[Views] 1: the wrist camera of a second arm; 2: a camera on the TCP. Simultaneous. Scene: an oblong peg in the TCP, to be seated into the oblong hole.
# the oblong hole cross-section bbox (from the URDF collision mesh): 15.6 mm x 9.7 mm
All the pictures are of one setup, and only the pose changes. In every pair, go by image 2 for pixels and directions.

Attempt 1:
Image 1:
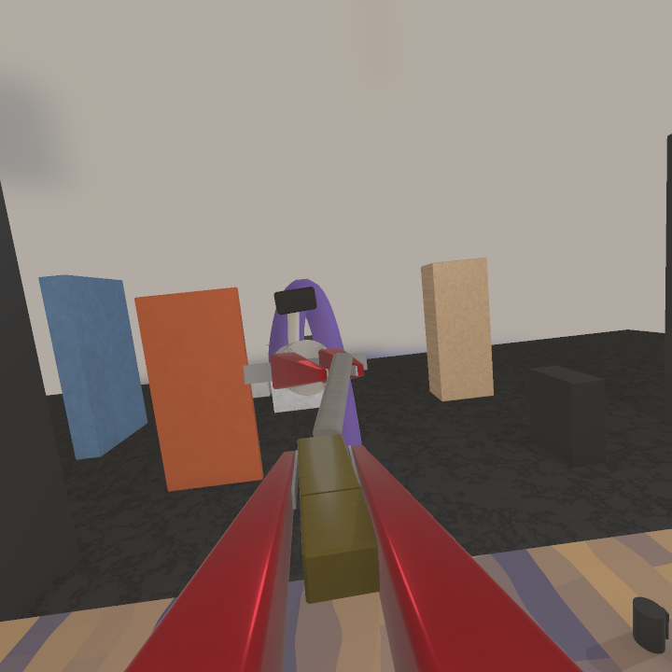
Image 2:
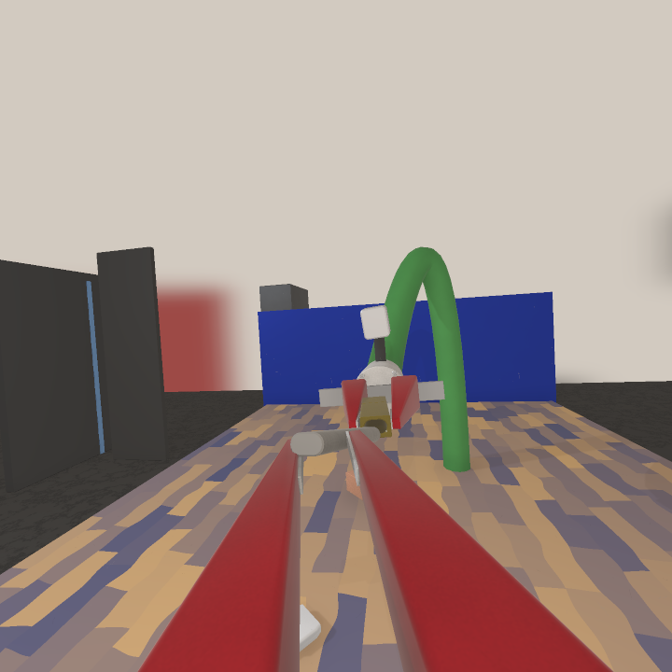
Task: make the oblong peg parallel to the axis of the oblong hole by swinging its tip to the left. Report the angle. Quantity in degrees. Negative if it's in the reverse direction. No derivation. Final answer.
16

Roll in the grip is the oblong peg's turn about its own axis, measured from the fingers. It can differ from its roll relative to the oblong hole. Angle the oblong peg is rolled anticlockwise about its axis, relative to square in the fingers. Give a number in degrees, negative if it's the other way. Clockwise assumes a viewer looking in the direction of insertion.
-6

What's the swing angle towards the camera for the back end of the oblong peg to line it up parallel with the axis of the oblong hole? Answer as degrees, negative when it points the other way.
-14

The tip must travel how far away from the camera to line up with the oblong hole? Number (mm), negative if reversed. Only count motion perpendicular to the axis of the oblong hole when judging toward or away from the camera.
0

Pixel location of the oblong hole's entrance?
[375, 427]

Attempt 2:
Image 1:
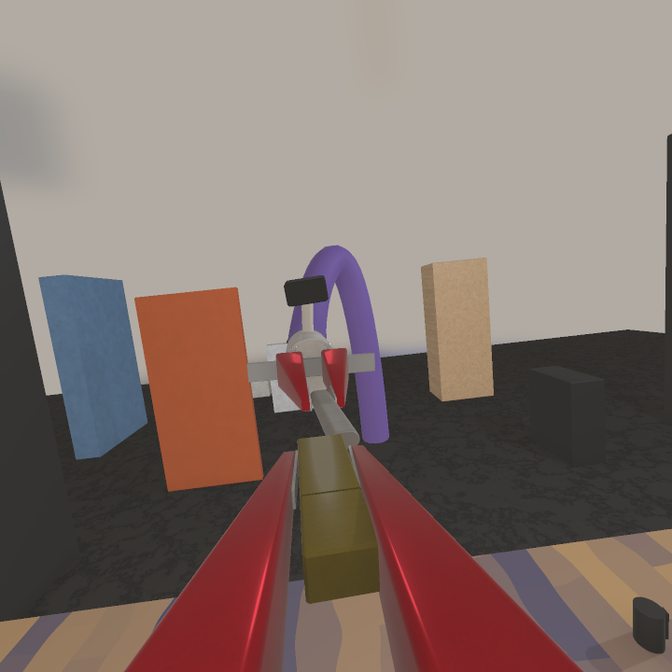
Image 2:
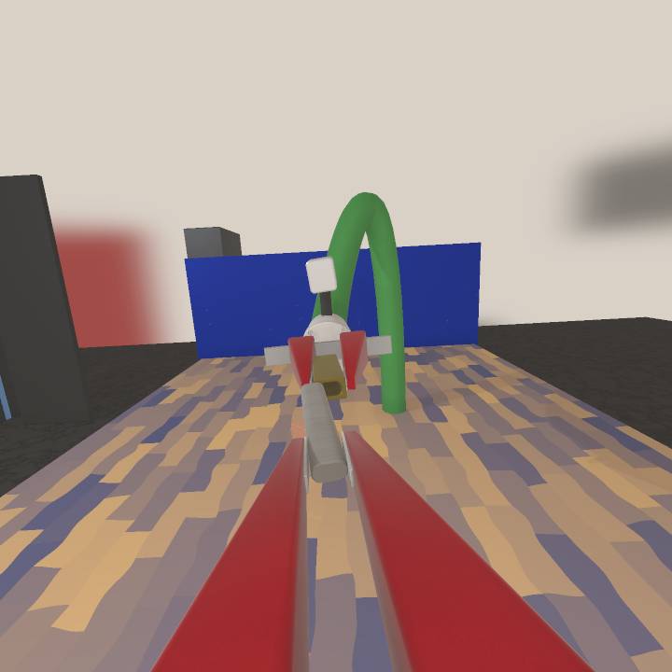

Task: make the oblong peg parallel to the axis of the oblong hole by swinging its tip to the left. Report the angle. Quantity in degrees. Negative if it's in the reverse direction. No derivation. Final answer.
-3

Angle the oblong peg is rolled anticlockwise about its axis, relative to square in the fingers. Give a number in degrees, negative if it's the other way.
0

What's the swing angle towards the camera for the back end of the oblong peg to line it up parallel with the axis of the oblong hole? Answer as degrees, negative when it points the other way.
3

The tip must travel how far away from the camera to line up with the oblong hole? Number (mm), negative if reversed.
3

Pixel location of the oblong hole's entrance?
[330, 389]
